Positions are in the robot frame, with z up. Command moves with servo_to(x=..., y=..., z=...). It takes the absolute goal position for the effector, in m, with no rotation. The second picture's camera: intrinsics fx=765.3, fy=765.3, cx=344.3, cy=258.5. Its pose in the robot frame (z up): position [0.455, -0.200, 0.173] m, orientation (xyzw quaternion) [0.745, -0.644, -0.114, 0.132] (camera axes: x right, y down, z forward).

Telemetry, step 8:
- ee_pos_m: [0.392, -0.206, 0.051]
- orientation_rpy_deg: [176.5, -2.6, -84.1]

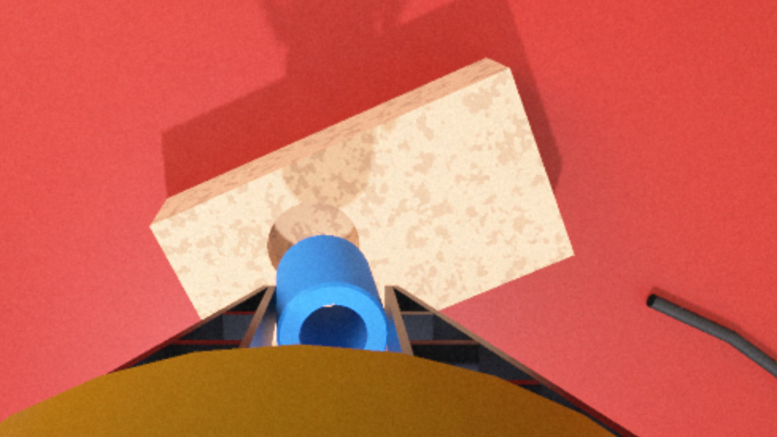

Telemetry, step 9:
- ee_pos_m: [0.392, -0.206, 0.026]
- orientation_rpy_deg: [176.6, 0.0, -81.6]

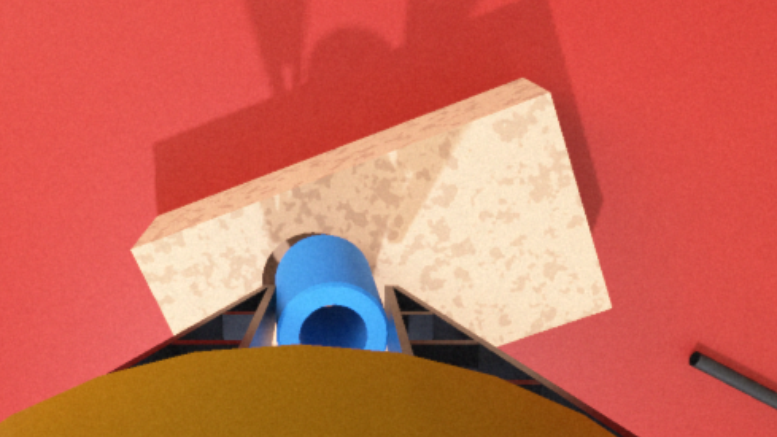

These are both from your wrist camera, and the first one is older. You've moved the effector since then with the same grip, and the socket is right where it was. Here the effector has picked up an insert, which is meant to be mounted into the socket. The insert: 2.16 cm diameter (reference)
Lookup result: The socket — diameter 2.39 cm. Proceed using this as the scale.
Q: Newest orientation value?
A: [176.6, 0.0, -81.6]
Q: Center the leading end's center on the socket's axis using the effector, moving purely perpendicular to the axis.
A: servo_to(x=0.391, y=-0.204, z=0.026)
